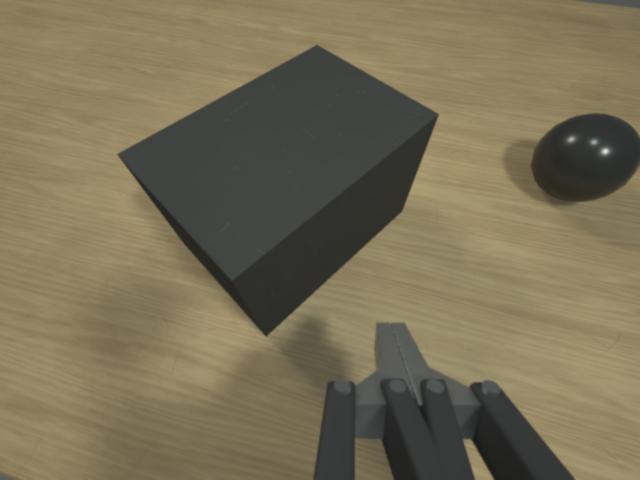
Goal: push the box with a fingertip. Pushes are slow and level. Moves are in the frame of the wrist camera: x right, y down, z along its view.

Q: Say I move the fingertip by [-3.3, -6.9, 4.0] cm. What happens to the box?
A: It slides along with almost no turn.

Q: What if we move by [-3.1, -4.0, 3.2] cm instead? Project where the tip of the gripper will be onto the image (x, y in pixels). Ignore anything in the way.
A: [310, 233]

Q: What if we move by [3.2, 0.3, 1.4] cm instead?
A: [457, 335]

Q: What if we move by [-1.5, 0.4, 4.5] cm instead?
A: [342, 318]
